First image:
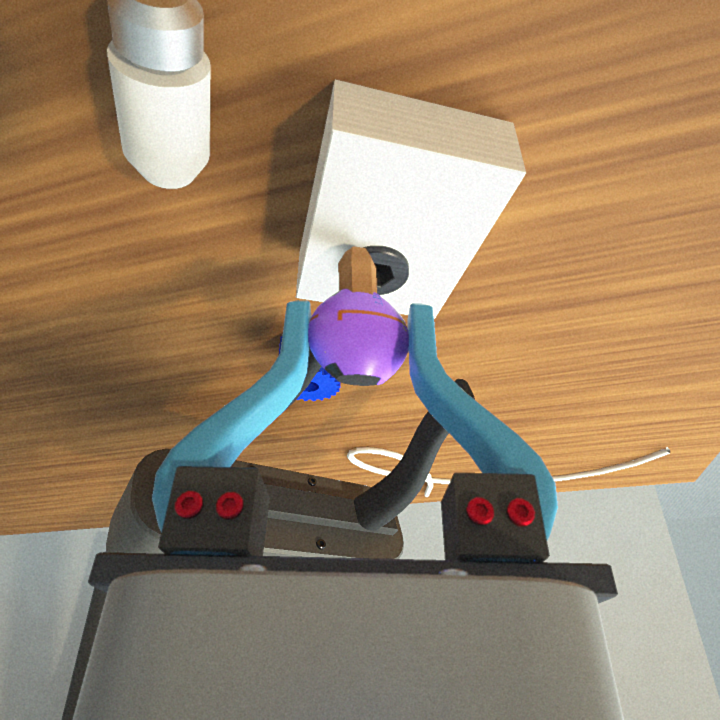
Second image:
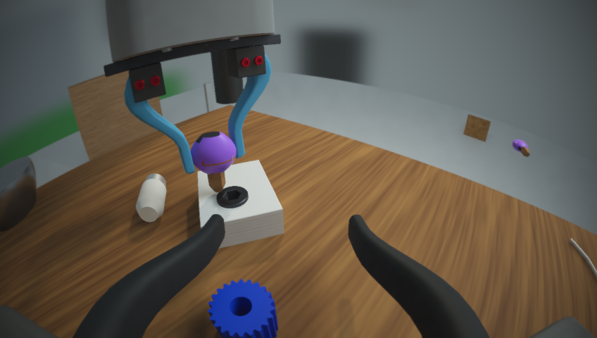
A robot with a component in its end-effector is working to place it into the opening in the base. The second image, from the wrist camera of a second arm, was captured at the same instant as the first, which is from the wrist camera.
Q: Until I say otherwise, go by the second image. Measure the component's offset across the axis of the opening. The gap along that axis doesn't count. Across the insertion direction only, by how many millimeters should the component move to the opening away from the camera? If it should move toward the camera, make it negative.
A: -8.6 mm
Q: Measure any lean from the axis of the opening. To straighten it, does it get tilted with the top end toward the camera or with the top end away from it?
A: Top away
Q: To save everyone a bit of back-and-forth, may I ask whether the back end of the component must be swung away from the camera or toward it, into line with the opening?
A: Away
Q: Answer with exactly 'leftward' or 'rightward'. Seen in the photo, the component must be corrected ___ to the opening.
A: rightward
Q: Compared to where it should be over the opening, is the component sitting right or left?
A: left
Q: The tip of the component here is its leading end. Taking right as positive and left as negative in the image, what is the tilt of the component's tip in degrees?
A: -3°
